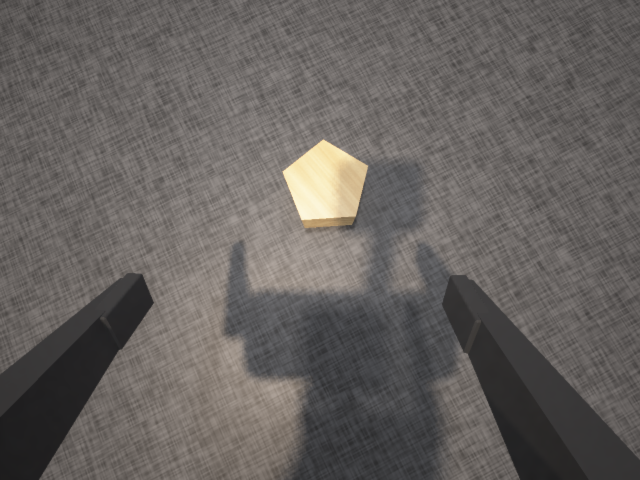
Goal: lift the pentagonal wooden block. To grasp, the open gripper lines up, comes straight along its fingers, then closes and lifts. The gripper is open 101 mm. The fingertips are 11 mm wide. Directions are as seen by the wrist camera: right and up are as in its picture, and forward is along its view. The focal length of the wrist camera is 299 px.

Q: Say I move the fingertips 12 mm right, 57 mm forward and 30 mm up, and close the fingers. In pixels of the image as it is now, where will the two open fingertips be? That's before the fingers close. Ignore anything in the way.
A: (232, 214) and (423, 215)

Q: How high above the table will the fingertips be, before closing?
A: 32 mm

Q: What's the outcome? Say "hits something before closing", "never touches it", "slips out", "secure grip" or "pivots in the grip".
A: never touches it
